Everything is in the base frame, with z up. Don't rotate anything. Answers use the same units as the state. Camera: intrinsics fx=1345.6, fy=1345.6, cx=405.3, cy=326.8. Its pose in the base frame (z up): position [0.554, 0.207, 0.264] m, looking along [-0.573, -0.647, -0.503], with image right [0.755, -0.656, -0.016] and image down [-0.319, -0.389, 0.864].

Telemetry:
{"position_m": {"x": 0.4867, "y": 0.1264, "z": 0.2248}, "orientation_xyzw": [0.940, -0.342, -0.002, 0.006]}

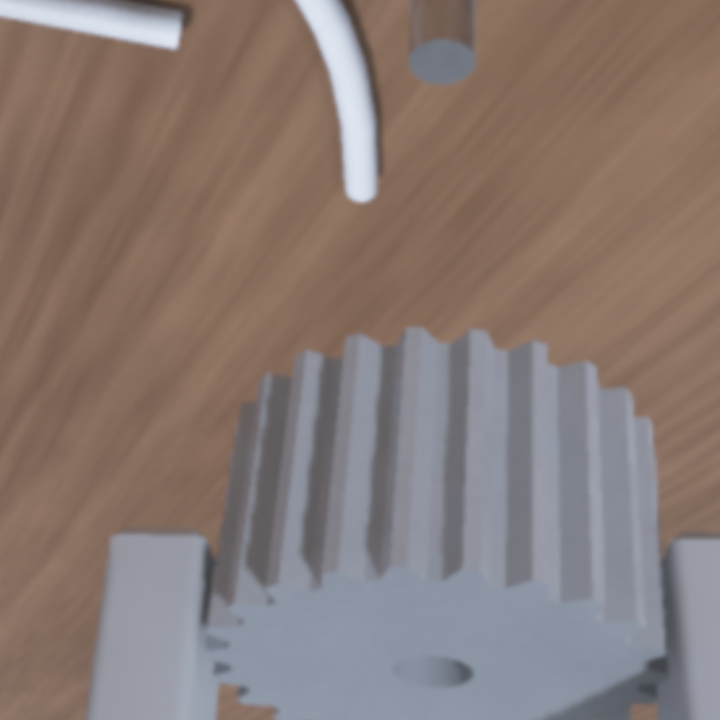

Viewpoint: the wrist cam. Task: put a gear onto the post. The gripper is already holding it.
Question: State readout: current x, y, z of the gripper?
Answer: {"x": 0.4867, "y": 0.1264, "z": 0.2248}
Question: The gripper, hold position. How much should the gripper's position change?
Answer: {"x": 0.0000, "y": 0.0000, "z": 0.0000}
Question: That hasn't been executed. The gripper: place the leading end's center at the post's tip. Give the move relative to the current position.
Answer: {"x": 0.0139, "y": 0.0171, "z": -0.0250}
